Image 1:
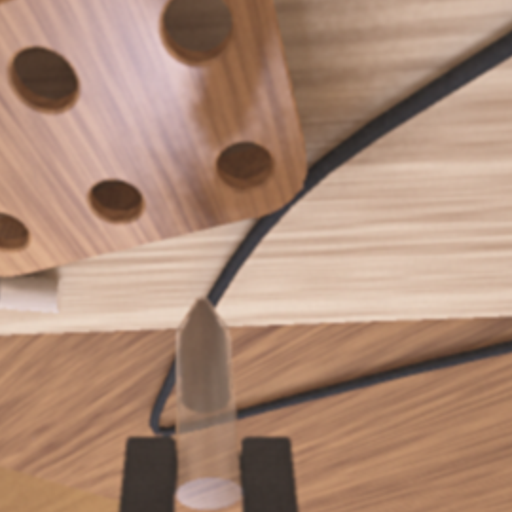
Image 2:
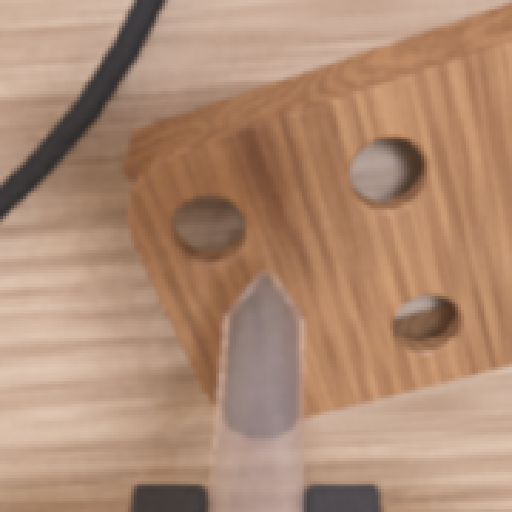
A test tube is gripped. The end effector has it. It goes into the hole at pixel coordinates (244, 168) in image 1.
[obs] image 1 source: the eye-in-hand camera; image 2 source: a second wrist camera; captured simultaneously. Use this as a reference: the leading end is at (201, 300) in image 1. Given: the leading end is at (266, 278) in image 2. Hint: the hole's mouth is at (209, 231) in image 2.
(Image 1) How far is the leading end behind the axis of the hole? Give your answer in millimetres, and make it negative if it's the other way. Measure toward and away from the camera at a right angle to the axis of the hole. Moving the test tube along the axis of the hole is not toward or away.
11.0
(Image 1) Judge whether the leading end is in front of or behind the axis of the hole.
Behind
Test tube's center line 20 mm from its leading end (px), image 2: (262, 359)
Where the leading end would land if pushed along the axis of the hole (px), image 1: (203, 200)
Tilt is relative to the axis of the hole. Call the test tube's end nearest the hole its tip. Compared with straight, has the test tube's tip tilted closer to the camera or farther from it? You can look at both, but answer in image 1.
Farther from the camera.
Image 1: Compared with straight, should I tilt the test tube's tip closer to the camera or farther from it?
Closer to the camera.
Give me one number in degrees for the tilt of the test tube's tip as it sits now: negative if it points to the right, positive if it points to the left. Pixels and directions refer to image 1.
+3°
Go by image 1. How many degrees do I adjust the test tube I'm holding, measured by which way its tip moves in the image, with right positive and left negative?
3°
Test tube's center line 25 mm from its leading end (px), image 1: (204, 375)
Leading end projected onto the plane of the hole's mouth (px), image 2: (263, 181)
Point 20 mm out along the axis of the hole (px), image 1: (246, 220)
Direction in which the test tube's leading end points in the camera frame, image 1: [-0.04, -0.79, 0.61]
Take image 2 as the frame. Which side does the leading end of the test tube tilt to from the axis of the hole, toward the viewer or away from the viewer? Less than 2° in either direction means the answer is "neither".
Toward
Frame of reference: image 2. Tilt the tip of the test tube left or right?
Left
